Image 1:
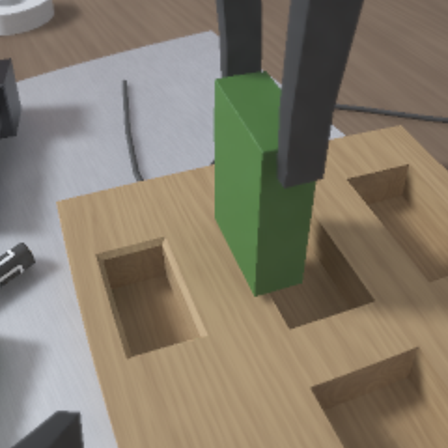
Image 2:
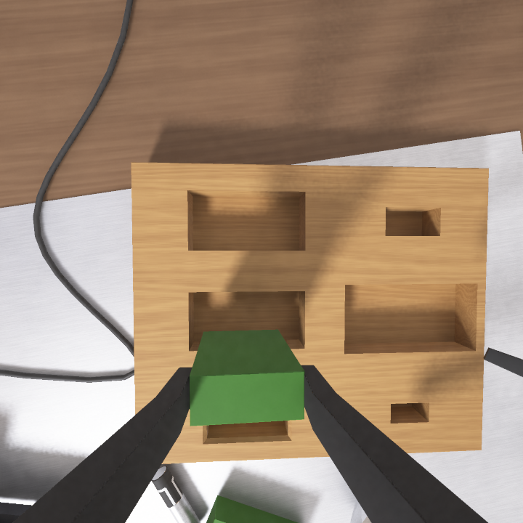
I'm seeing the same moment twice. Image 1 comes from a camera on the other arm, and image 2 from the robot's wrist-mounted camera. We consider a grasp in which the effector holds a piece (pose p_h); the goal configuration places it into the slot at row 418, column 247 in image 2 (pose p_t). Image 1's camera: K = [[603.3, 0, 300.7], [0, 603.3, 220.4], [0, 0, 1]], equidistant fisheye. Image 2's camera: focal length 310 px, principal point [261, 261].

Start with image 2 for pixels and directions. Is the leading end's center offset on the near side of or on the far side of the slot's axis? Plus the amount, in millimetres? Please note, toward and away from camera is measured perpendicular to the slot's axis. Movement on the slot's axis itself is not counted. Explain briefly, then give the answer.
Image 2: leading end at [241, 346], slot at [247, 418]
Image 1: leading end at [256, 249], slot at [147, 292]
Let g be the gap along the axis, d the offset away from image 2's camera, and s the offset to the right in image 2
s ≈ -2.7 mm
In image 2 it looks -34.8 mm out along the axis: 0.48 g + 0.87 d + 0.01 s = -34.8
In image 1 it looks 8.1 mm out along the axis: 0.67 g - 0.11 d - 0.73 s = 8.1
Solving: g = 2.4 mm, d = -41.3 mm
=> 41.3 mm to the near side
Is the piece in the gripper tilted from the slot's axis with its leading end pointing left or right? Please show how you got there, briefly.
Leading end at [241, 346]
50 mm back along its center line: [246, 386]
If it were straight, that would be at [241, 387]
The difference has a component of 5.6 px right
At about 2.66 px/mm, that's 5.6 / 2.66 = 2.1 mm
Its tail end leans asin(2.1 / 50) = 2° that way, so its leading end points left
=> Left
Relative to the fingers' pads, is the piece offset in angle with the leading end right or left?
Left
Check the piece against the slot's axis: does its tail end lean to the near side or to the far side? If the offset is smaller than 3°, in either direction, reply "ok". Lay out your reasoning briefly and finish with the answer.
If it were straight, the piece would be seen about 17° from end-on
It's seen about 17° from end-on
Its tail end leans 17 - 17 = 0°
=> ok
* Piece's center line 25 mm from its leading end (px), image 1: [259, 196]
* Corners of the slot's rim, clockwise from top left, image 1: [101, 256], [161, 241], [200, 333], [131, 353]
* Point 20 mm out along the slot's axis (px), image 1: [140, 250]
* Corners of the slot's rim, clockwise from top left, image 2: [206, 399], [288, 397], [288, 437], [206, 440]
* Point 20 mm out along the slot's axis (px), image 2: [248, 440]
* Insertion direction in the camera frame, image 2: [-0.06, -0.04, 1.00]
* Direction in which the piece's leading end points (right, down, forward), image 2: [-0.10, -0.03, 0.99]
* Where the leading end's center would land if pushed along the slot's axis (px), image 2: [241, 344]
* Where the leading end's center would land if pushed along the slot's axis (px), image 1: [256, 255]
